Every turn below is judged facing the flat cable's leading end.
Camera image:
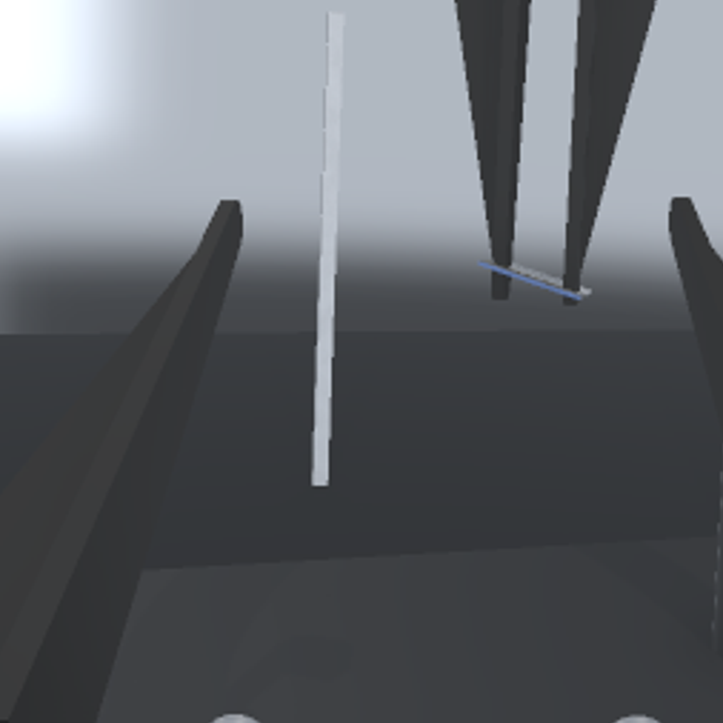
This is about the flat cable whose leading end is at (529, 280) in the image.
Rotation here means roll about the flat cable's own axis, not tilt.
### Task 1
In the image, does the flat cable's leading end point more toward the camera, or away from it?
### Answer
toward
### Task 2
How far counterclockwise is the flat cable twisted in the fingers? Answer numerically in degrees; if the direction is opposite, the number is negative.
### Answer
-15
